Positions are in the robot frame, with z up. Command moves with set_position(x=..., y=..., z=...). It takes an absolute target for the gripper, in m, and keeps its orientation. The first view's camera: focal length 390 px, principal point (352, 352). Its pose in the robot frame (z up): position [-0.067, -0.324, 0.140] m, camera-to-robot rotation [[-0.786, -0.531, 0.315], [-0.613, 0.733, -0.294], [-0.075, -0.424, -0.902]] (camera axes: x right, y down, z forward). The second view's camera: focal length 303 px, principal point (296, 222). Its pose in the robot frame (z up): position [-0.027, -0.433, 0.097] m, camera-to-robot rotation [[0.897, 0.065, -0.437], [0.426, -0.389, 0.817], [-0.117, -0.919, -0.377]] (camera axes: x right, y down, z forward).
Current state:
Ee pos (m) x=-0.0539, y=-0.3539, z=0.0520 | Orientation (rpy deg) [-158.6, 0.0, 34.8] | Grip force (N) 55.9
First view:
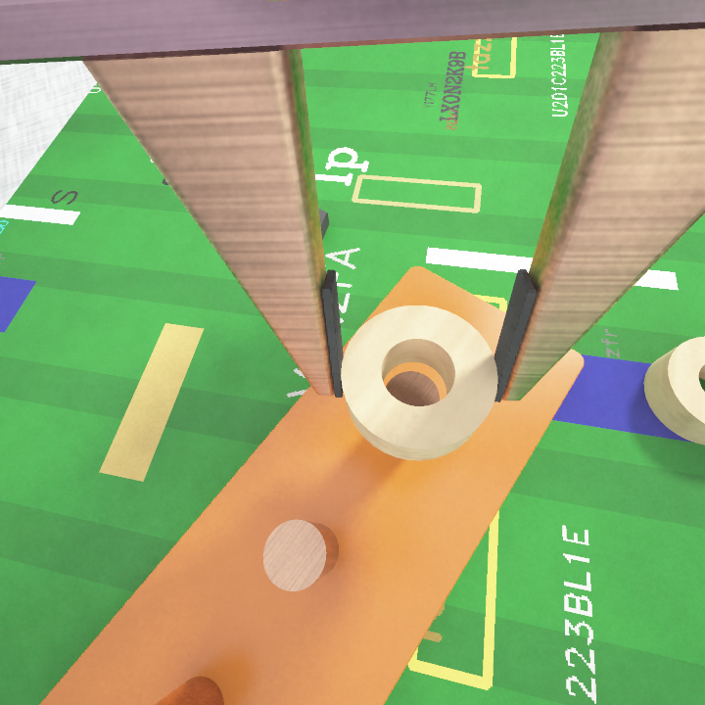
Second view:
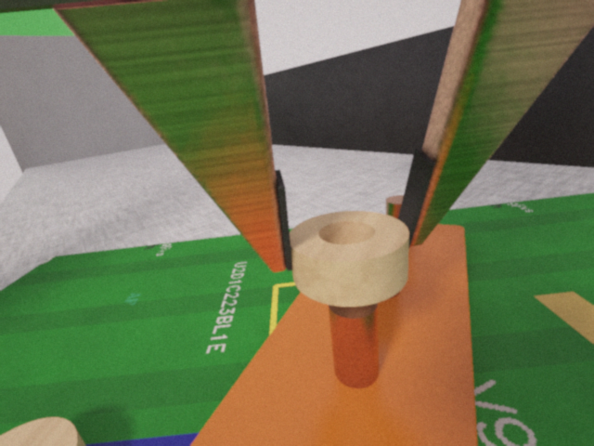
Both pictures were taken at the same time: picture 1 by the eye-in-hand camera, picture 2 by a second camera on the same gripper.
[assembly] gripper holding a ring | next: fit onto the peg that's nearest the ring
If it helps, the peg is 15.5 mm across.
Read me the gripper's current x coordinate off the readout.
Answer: -0.0539

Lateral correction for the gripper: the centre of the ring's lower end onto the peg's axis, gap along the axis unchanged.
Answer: set_position(x=-0.0528, y=-0.3555, z=0.0520)
